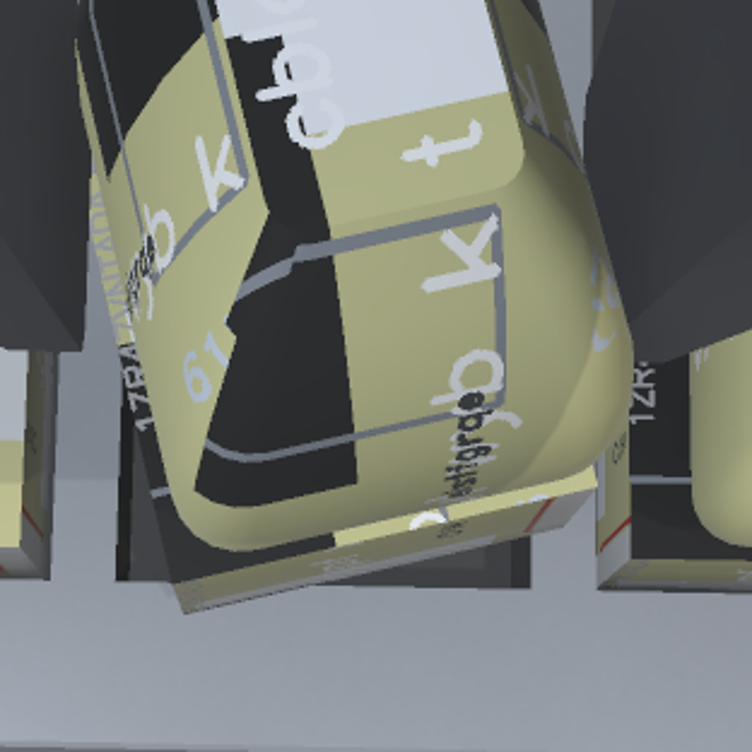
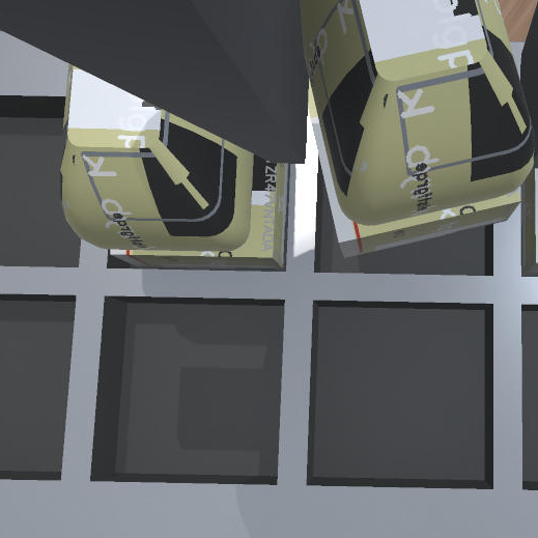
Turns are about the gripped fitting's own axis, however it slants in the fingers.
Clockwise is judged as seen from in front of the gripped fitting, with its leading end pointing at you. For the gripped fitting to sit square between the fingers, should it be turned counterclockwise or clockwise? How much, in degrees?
14° counterclockwise

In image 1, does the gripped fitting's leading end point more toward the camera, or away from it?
Away

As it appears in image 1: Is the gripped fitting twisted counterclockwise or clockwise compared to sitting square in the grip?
Counterclockwise

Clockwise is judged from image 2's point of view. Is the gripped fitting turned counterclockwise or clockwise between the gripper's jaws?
Counterclockwise
